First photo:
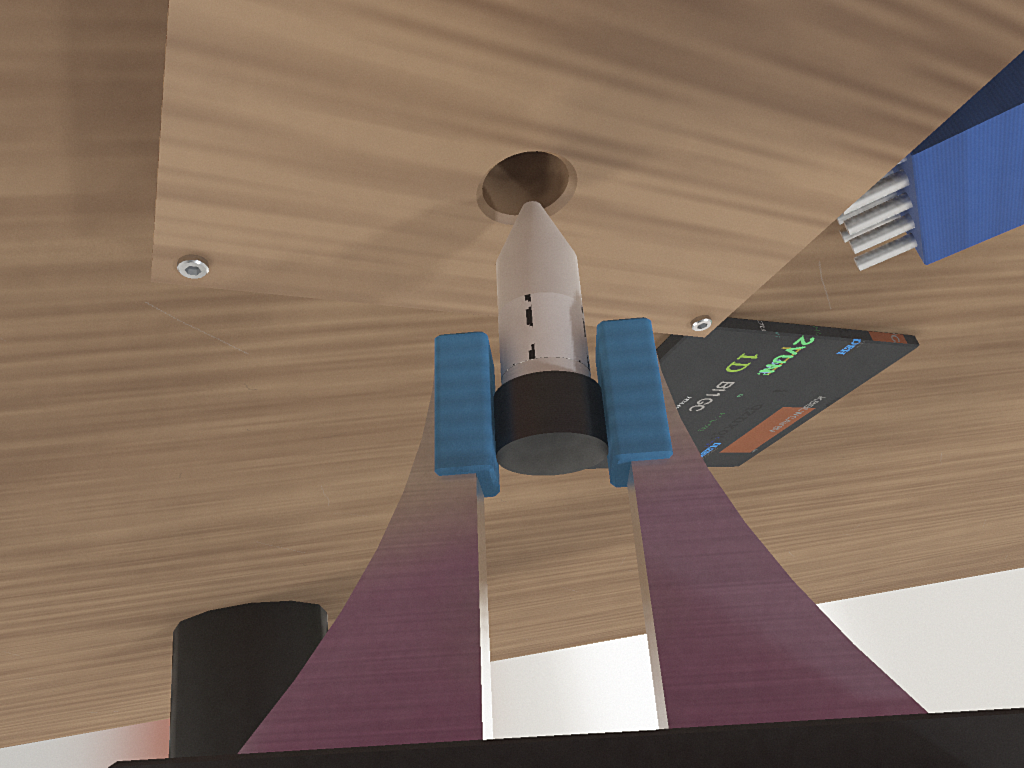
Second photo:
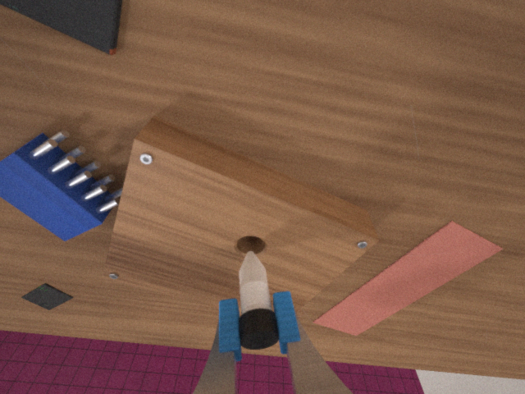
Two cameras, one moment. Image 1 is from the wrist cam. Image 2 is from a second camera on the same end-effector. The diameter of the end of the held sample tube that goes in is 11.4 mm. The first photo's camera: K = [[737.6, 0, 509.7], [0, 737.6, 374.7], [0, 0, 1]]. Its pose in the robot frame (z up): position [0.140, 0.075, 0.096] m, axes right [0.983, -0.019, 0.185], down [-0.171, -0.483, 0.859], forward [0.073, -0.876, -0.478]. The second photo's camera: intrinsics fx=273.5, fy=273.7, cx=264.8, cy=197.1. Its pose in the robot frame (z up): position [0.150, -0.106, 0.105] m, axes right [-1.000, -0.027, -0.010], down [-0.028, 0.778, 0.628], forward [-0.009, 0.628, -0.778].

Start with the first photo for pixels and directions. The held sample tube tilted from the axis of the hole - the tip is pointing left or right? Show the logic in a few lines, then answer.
Tip at (531, 207)
30 mm back along its center line: (546, 389)
If it were straight, that would be at (578, 385)
The difference has a component of 32.1 px left
At about 7.88 px/mm, that's 32.1 / 7.88 = 4.1 mm
Its rear end leans asin(4.1 / 30) = 8° that way, so its tip points right
Answer: Right
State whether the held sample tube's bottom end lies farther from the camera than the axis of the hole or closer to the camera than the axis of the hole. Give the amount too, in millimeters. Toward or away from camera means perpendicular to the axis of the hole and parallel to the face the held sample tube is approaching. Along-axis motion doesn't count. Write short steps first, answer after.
The first photo: tip at (531, 207), hole at (527, 190)
The second photo: tip at (250, 253), hole at (250, 247)
Let g be the gap along the axis, d the offset away from the first photo's camera, and s the offset to the right in the first photo
s ≈ 0.0 mm
In the first photo it looks 2.6 mm out along the axis: 0.74 g + 0.67 d = 2.6
In the second photo it looks 2.6 mm out along the axis: 0.76 g - 0.64 d + 0.15 s = 2.6
Solving: g = 3.5 mm, d = 0.1 mm
Answer: 0.1 mm farther
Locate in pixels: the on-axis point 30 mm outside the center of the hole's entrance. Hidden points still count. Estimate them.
(572, 361)
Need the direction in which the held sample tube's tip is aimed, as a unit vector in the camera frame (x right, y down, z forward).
[-0.05, -0.88, 0.47]
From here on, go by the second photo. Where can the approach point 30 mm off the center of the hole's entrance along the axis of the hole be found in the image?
(246, 307)
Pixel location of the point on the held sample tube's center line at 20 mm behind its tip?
(254, 291)
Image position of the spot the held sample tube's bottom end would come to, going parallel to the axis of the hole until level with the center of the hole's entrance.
(250, 247)
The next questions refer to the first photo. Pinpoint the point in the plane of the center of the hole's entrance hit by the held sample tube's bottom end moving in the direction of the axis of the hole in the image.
(527, 190)
